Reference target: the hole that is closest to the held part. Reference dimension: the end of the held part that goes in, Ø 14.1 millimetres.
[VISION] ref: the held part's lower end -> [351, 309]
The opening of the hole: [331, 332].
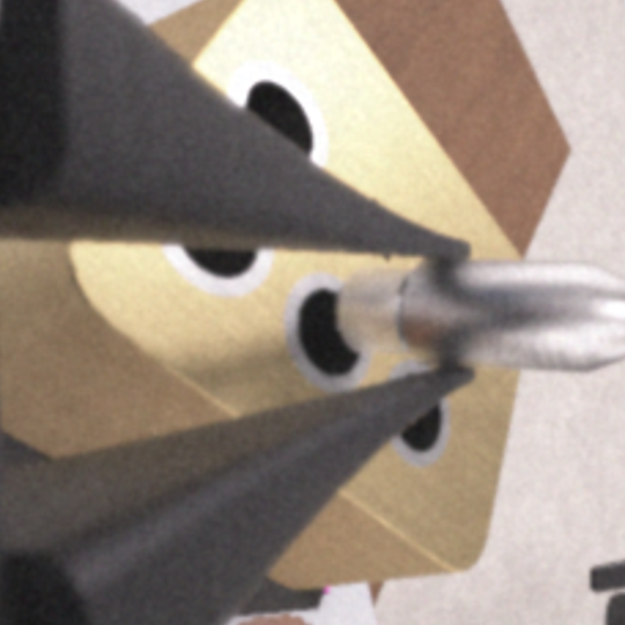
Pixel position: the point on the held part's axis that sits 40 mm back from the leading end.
[581, 316]

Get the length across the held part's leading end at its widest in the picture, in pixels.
58 px

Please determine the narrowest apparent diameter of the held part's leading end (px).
32 px

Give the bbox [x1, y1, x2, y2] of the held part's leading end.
[334, 280, 367, 338]

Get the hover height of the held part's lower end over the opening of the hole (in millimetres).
2 mm

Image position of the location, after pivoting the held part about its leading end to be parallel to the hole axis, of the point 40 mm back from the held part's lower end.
[562, 254]

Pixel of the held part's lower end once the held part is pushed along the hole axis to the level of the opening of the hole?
[344, 311]

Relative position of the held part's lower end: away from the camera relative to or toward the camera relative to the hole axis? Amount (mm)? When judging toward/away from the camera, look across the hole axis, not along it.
Away, 4 mm

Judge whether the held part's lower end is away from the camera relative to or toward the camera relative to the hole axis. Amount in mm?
Away, 4 mm

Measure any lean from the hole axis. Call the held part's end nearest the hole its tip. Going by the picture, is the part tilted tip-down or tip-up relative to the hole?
tip-up

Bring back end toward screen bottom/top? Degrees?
Toward screen top, 15°

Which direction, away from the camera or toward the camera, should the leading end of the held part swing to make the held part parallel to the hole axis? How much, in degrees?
Away, 6 degrees

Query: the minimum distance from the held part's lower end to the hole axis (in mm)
5 mm
